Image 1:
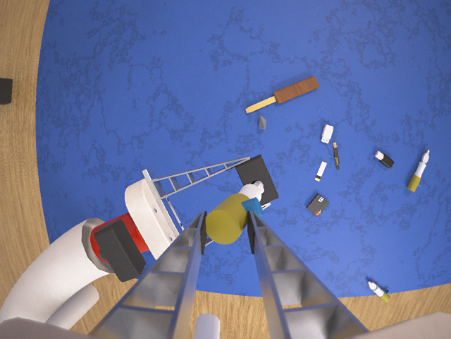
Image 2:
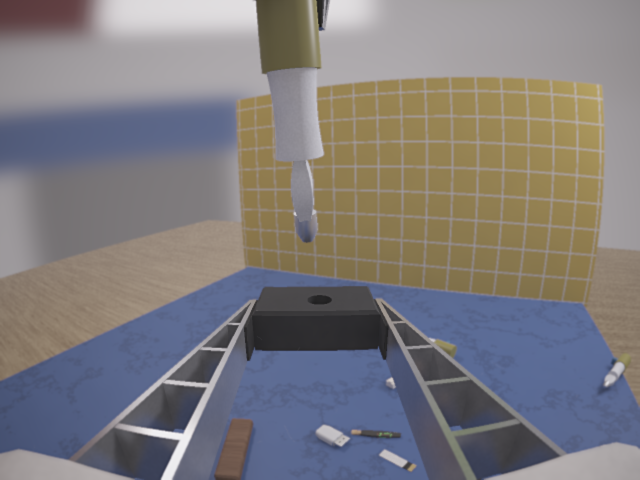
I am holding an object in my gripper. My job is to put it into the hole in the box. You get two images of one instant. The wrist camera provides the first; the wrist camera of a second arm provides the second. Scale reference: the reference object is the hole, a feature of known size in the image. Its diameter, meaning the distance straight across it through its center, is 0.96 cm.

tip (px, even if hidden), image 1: x=259, y=184
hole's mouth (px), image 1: x=255, y=185
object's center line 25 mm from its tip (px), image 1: x=252, y=192
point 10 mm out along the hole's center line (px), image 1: x=255, y=187
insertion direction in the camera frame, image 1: [0.14, -0.18, 0.97]
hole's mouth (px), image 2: x=319, y=299
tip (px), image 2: x=307, y=240
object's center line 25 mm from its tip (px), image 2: x=301, y=176
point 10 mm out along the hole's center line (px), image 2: x=319, y=275
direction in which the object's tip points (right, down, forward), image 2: [0.08, 0.91, 0.41]
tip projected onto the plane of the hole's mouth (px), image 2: x=308, y=294
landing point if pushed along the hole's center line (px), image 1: x=259, y=178
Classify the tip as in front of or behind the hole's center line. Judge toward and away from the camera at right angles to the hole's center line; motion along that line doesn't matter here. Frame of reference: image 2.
behind
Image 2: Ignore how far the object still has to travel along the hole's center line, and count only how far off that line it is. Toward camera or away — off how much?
5.9 mm away from the camera.
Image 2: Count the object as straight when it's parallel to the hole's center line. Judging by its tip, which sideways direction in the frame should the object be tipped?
Left
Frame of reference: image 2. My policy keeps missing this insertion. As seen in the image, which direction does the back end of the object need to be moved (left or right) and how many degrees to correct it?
Right, 4 degrees
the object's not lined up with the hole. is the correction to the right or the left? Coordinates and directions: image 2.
to the right
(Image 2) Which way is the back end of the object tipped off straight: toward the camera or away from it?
The back end is tipped toward the camera.
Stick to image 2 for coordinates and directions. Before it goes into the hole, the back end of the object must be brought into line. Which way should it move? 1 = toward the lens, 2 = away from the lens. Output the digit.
2
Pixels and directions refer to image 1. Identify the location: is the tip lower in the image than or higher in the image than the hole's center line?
higher
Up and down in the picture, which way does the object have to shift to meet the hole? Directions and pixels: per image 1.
Down
